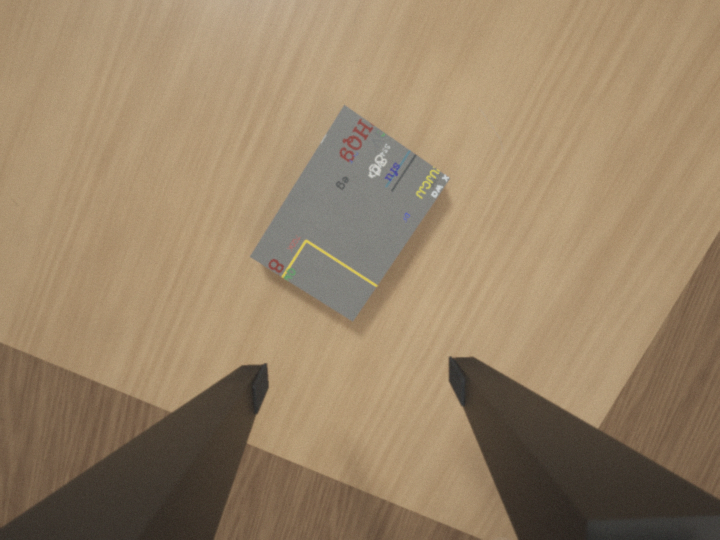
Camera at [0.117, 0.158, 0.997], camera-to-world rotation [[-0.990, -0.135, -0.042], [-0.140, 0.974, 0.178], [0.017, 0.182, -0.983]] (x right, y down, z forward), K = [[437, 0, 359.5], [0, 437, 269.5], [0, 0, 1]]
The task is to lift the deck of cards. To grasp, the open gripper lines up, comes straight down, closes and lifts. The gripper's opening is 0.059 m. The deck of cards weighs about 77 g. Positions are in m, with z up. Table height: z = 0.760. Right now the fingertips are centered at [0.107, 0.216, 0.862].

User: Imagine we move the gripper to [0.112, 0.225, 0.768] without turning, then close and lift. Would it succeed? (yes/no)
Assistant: no

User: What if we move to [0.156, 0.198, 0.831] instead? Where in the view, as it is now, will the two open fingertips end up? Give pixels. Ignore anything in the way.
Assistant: [161, 280] and [314, 275]

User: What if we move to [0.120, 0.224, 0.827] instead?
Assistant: [252, 352] and [395, 347]

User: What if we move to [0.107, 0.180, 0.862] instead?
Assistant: [280, 266] and [468, 260]

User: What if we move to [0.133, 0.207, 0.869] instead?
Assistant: [181, 344] and [373, 338]

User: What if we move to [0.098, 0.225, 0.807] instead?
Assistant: [309, 345] and [438, 340]

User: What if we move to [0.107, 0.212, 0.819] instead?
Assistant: [288, 321] and [428, 317]

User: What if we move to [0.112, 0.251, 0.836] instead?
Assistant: [258, 426] and [405, 421]
